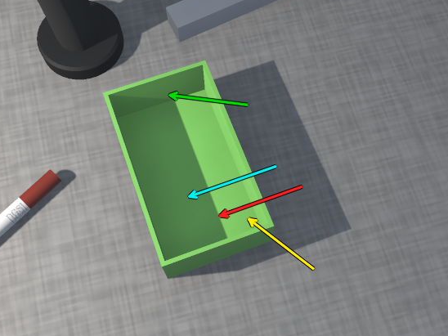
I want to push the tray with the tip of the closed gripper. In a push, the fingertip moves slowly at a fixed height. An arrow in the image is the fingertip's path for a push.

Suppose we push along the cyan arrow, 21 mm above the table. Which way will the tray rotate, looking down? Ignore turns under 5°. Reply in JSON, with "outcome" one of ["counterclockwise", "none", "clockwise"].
{"outcome": "clockwise"}
